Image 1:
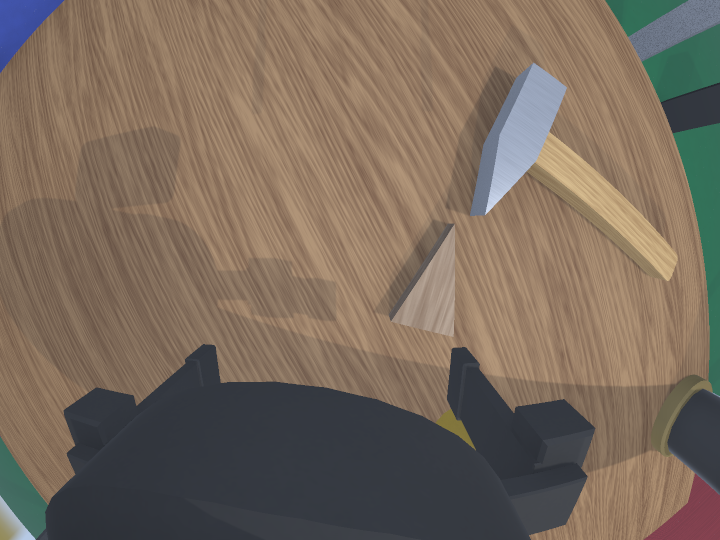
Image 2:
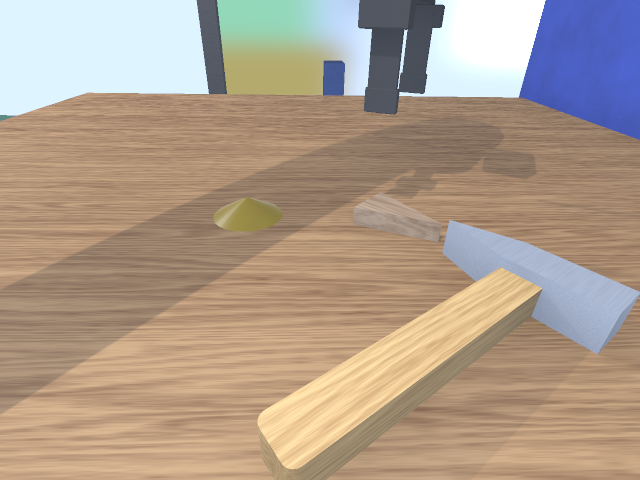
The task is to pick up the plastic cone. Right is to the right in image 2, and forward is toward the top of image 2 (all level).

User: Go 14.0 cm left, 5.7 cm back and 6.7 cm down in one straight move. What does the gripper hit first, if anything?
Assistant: Nothing
